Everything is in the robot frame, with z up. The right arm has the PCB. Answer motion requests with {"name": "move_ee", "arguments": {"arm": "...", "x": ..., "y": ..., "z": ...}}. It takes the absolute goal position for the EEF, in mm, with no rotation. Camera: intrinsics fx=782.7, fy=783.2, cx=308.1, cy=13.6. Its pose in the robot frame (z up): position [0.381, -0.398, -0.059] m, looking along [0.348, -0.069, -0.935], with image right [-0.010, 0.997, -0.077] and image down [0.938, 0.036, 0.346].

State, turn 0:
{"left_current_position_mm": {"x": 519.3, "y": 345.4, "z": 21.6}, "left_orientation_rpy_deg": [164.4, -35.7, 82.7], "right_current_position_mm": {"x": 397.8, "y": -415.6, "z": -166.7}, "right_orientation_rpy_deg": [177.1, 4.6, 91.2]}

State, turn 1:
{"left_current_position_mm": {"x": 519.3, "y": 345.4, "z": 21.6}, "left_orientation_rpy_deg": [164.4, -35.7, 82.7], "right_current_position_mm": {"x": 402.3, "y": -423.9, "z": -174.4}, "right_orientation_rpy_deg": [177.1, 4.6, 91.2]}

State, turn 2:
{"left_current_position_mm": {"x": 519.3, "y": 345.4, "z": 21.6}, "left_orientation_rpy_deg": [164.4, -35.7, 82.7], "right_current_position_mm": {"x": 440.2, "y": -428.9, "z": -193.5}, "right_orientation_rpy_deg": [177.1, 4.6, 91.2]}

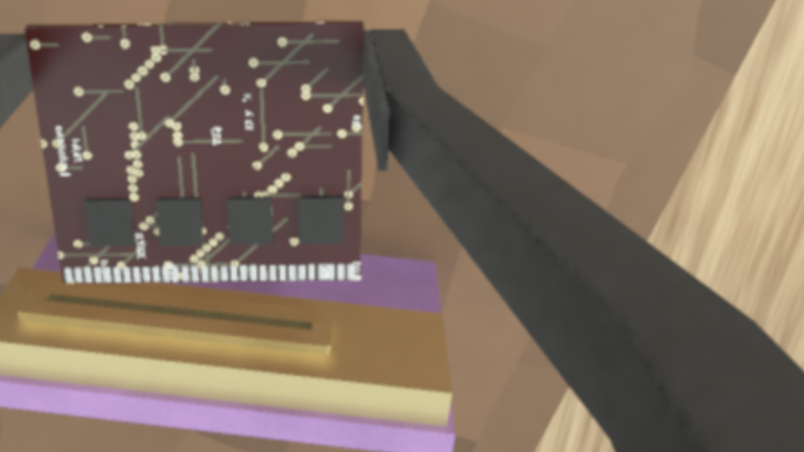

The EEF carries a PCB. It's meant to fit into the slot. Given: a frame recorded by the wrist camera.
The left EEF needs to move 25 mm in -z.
{"name": "move_ee", "arguments": {"arm": "left", "x": 519.3, "y": 345.4, "z": -3.4}}
